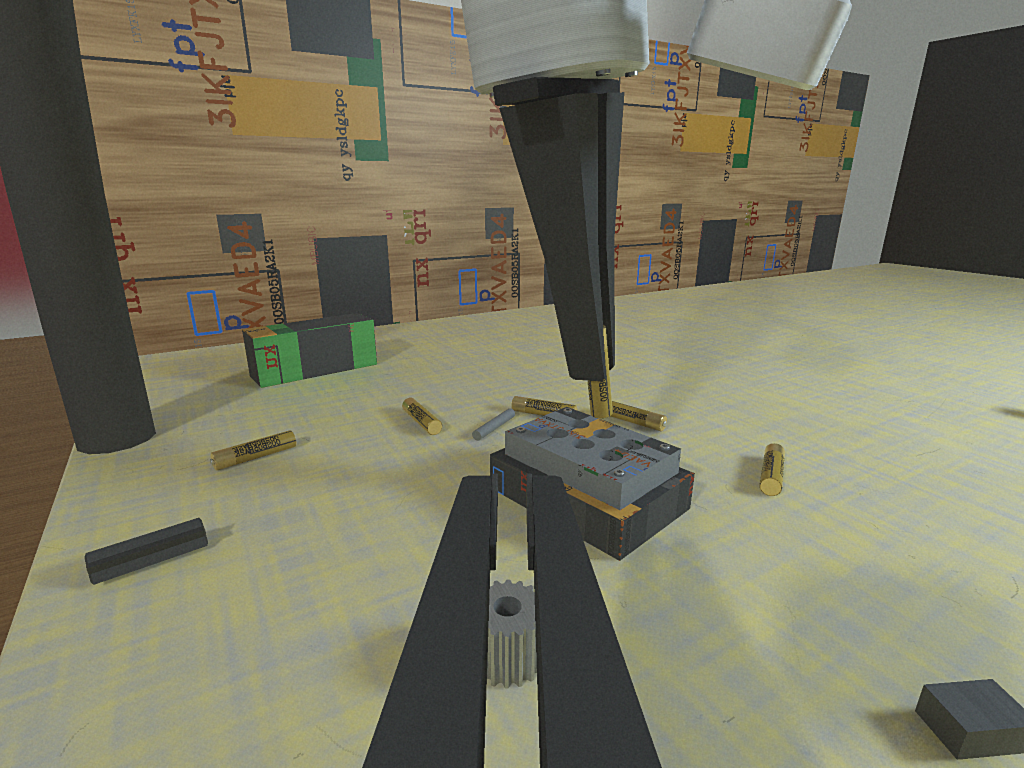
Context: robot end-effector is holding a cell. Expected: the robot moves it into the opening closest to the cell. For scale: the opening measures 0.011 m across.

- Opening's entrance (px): (604, 433)
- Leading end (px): (601, 413)
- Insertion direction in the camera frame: [0.00, 0.94, 0.34]
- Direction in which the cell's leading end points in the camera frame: [0.15, 0.90, 0.40]
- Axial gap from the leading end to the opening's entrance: 12.6 mm
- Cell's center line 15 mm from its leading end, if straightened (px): (603, 384)
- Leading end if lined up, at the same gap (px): (605, 410)
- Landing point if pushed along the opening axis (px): (600, 437)
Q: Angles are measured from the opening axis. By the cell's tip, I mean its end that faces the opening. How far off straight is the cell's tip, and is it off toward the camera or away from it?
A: 5°, away from the camera
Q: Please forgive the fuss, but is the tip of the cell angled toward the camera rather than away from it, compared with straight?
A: No
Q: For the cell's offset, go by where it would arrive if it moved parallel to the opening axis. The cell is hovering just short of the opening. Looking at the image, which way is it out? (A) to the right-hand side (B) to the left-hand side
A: B
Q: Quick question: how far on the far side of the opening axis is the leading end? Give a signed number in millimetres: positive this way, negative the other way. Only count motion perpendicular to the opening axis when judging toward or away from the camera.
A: -4.8
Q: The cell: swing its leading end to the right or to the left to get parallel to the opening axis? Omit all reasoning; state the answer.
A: Left
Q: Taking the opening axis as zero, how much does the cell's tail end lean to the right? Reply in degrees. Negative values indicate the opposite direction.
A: -8
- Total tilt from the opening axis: 9 degrees
